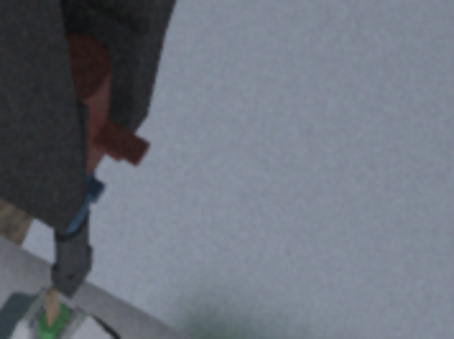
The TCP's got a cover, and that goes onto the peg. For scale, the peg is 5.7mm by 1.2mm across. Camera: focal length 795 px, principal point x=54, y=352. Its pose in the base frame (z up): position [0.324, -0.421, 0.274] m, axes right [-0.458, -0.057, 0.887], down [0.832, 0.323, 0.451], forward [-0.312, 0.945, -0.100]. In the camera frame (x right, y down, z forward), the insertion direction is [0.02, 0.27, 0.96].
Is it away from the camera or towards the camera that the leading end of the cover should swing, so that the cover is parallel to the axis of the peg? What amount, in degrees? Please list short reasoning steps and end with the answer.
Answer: If it were straight, the cover would be seen about 21° from end-on
It's seen about 21° from end-on
Its rear end leans 21 - 21 = 0°
So: 0 degrees

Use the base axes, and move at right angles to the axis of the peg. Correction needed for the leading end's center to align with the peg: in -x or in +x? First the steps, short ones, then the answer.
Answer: Move right ≈ -5.7 mm, along [-0.49, -0.08, 0.87]
Move away from the camera ≈ -2.4 mm, along [-0.87, -0.05, -0.49]
x: -5.7 × -0.49 + -2.4 × -0.87 = 4.9 mm
So: +x

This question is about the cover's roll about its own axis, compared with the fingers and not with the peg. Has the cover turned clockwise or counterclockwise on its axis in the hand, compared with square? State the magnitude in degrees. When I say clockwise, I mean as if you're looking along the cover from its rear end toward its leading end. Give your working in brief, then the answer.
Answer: Across its leading end, its midline runs from x=62, y=272 to x=81, y=284
Square in the fingers, that would run from x=62, y=272 to x=81, y=284
So it's rolled about 0°
So: 0 degrees

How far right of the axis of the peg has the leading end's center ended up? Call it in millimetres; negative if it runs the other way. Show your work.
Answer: Leading end at x=72, y=278, peg at x=51, y=288
Gap along the axis ≈ 1.1 mm
Pushed straight on, it lands at x=72, y=279
Its miss has a component of 21.0 px right
Scale that way ≈ 3.68 px/mm
Offset = 21.0 / 3.68 = 5.7 mm
So: 5.7

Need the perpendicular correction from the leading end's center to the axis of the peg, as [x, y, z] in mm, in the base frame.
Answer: [4.9, 0.6, -3.8]

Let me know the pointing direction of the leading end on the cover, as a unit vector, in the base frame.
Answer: [-0.09, 1.00, 0.05]

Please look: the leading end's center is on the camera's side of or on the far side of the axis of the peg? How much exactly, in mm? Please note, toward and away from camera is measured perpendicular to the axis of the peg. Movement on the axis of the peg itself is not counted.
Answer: Far side, 2.4 mm

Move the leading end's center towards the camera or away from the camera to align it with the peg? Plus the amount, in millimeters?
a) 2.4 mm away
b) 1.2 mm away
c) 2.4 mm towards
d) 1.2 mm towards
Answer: c
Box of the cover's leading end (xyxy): [51, 256, 92, 300]
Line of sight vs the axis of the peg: 20 degrees
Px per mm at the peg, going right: 3.7
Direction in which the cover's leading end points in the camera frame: [0.02, 0.27, 0.96]
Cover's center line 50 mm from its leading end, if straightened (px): x=71, y=193
